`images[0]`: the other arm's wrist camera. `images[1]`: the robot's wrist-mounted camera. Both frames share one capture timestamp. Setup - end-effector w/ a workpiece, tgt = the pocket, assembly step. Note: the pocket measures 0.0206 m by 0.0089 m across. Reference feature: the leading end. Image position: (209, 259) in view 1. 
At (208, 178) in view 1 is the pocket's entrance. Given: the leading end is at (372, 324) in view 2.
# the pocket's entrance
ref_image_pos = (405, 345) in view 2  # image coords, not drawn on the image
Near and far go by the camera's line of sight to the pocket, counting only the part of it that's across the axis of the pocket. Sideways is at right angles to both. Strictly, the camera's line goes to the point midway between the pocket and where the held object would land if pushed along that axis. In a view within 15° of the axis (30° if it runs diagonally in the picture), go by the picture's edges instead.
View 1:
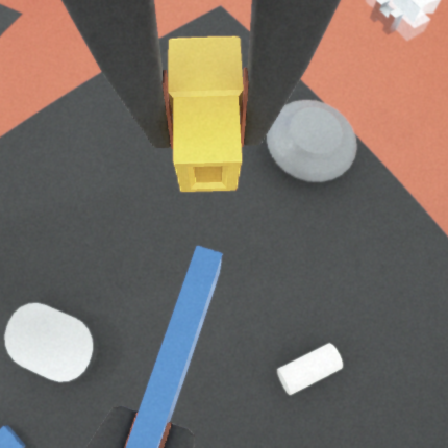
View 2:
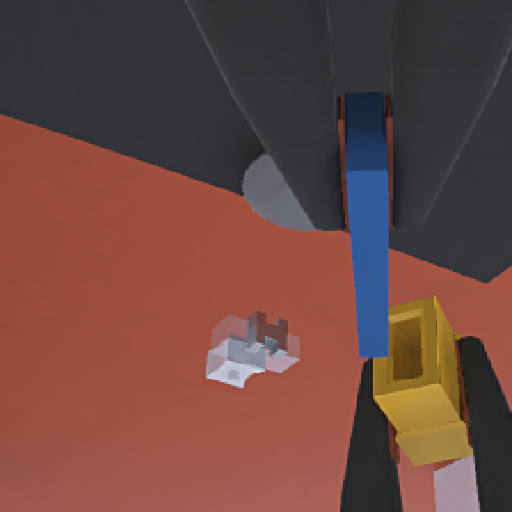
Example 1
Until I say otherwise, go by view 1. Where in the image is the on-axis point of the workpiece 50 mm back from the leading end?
(149, 432)
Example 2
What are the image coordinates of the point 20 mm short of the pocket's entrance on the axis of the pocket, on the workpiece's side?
(210, 241)
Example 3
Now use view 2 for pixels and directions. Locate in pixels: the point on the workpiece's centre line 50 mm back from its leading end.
(368, 207)
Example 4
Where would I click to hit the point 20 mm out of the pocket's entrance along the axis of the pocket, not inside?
(380, 304)
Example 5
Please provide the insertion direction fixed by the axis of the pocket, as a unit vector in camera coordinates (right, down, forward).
[0.34, 0.56, 0.75]
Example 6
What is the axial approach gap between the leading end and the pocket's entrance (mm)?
27.1 mm
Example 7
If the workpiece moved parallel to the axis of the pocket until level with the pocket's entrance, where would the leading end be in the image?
(407, 380)
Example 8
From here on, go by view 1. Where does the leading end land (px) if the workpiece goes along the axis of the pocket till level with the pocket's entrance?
(206, 166)
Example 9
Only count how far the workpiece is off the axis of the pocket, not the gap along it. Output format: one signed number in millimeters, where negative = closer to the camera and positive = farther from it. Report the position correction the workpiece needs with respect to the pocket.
12.1
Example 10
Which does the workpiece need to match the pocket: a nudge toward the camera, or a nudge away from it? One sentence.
It needs a nudge away from the camera.
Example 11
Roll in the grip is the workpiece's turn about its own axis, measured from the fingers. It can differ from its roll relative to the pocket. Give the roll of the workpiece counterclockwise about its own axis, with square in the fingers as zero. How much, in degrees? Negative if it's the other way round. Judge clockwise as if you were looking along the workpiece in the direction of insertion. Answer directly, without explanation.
0
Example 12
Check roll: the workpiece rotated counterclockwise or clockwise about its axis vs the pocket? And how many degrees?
0°
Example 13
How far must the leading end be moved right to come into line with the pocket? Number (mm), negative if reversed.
0.4
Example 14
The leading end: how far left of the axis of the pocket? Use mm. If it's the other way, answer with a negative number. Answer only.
0.4
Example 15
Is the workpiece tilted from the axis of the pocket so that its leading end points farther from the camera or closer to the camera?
farther
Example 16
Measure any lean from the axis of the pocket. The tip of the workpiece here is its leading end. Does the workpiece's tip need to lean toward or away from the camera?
It needs to lean toward the camera.
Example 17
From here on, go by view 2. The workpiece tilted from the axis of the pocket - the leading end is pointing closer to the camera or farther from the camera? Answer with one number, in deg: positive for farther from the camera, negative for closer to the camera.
17
